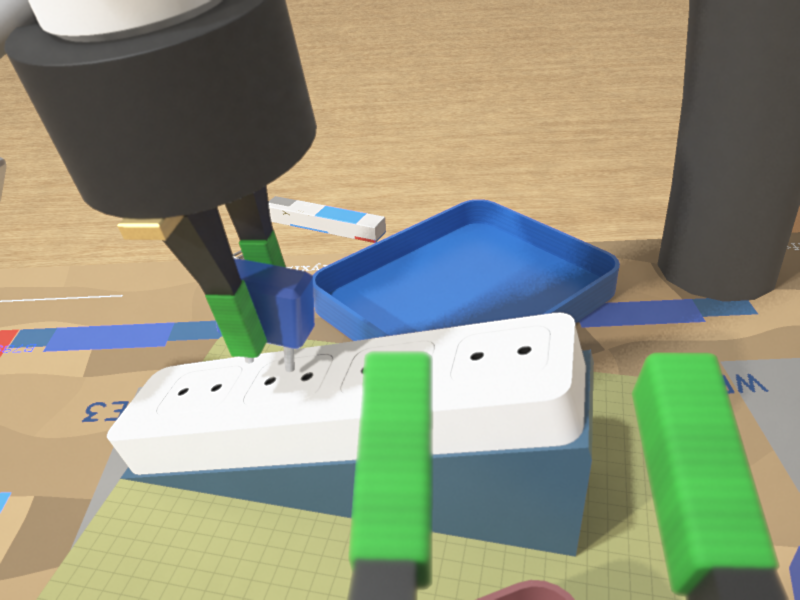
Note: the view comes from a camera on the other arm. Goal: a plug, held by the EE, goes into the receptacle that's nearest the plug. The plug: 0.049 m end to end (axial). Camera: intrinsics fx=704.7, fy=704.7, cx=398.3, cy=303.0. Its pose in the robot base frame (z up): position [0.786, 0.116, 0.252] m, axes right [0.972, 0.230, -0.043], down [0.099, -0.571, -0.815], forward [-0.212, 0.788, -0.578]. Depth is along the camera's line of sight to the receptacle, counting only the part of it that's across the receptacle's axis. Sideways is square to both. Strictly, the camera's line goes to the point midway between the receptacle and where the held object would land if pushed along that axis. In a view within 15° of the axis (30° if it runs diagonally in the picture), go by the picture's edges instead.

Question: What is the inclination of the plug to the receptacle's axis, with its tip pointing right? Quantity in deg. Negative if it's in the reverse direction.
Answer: -17
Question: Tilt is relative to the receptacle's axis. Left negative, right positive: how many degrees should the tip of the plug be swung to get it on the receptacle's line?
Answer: 17°
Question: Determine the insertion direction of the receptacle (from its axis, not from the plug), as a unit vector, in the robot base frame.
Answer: [0.29, 0.00, -0.96]
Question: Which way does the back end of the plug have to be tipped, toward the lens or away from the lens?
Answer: Away from the lens
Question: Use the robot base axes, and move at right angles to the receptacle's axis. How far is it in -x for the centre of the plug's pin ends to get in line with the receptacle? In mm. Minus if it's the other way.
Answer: -6
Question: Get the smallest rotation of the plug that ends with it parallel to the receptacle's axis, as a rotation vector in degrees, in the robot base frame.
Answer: [1, -22, 0]
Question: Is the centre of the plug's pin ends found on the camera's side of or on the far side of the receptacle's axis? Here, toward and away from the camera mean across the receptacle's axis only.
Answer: far side
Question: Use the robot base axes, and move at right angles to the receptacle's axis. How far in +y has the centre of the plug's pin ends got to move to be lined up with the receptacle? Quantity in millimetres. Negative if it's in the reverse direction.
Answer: -1
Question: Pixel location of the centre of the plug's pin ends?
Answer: (269,365)
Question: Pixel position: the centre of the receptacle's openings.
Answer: (288,378)
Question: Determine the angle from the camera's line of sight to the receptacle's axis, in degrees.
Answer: 59°
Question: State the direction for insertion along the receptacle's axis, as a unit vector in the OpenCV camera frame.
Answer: [0.33, 0.81, 0.49]
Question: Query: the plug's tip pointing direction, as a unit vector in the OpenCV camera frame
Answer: [-0.04, 0.81, 0.59]
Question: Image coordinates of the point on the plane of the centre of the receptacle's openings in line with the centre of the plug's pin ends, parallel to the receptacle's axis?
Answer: (277,379)
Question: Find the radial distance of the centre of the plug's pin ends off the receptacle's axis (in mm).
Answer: 6 mm
